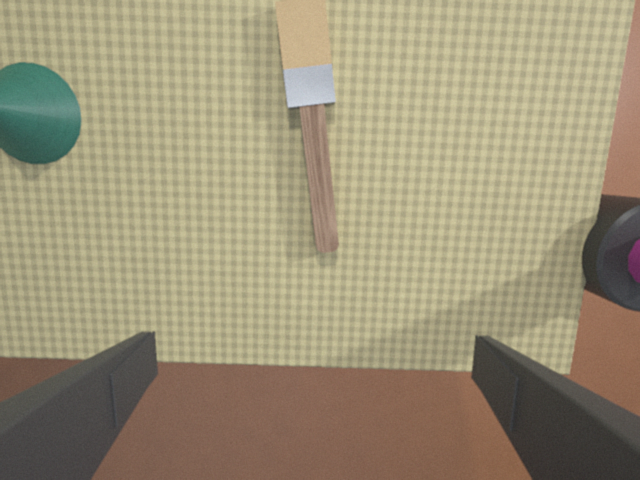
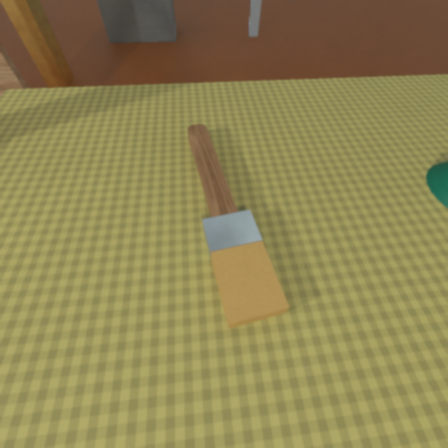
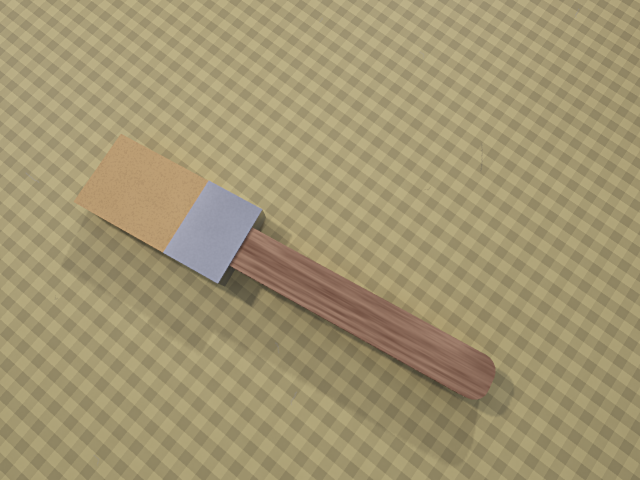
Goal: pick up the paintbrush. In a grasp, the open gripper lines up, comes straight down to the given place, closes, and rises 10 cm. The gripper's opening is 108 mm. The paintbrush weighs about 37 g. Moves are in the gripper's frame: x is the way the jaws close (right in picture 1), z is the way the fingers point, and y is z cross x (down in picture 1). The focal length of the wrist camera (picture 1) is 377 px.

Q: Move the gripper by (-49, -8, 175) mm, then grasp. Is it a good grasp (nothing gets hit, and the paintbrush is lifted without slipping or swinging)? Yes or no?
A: No

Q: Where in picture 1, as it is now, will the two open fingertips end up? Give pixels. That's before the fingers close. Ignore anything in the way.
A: (186, 235) and (323, 237)

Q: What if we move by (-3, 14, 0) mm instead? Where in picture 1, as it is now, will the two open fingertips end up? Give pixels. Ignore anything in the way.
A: (151, 391) and (460, 394)

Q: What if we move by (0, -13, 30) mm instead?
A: (185, 287) and (446, 291)
